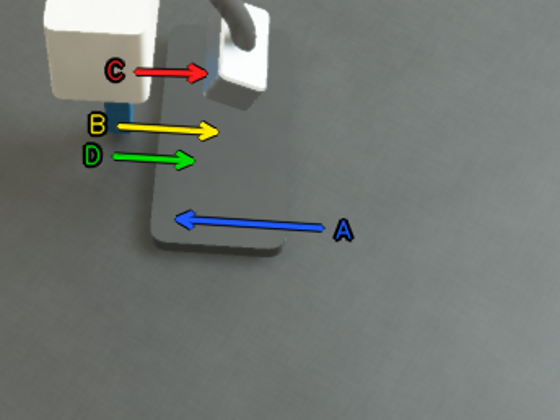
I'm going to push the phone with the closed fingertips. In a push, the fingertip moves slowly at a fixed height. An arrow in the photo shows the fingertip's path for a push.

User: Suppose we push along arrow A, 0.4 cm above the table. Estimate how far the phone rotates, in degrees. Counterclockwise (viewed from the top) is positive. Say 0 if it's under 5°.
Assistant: -35

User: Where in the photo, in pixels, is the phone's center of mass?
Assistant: [224, 133]

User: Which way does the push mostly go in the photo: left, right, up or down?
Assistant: left

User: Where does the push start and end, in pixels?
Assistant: From [321, 228] to [178, 219]
